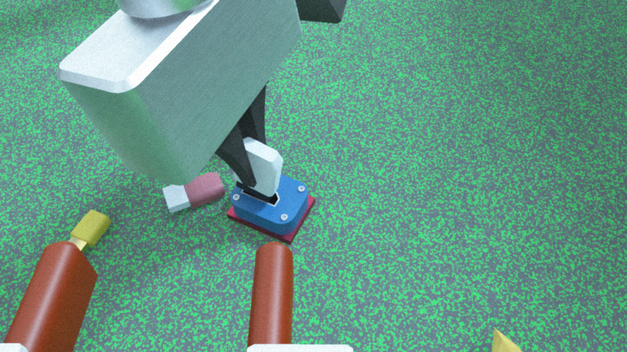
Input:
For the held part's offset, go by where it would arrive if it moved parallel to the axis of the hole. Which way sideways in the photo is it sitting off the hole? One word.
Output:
left
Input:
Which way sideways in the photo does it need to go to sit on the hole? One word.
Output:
right
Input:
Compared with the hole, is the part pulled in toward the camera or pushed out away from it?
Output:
Pushed out
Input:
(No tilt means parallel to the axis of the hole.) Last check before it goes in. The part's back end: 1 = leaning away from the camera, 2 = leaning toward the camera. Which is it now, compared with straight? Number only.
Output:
2
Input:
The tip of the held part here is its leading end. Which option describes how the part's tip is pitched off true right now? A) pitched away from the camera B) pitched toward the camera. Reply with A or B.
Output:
A
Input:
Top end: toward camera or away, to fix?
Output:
away
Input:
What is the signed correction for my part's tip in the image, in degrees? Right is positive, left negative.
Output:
9°
